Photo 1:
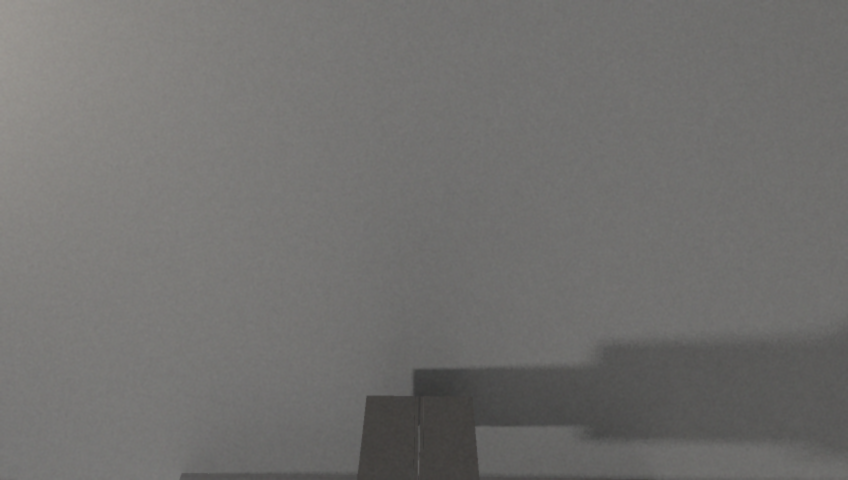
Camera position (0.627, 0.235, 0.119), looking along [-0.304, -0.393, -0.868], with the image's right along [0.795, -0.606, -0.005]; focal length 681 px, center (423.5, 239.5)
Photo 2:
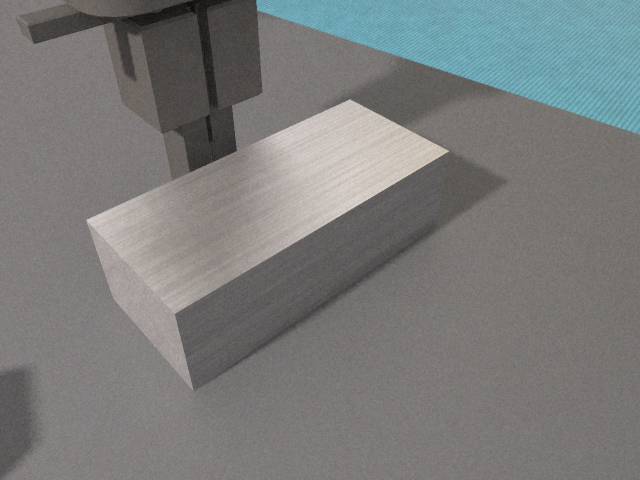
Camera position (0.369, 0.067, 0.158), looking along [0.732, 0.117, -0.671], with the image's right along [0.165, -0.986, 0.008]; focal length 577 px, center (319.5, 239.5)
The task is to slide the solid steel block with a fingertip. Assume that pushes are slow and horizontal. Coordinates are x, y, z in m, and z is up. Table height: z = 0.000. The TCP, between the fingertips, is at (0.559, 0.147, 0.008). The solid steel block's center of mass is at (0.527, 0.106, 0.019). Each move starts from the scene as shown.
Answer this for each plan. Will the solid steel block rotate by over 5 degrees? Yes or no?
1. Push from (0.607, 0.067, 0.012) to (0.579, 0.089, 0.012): No
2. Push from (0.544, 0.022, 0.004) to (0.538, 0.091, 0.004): Yes
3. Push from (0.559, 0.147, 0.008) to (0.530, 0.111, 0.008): No
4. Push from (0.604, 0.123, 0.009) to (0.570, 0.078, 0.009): Yes
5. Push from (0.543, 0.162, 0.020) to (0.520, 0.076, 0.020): No
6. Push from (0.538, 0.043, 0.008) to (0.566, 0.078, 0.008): Yes
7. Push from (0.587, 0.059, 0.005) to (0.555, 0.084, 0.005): No
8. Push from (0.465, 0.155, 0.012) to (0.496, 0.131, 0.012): No
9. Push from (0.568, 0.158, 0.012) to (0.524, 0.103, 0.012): No
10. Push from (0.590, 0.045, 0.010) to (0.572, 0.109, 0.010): Yes
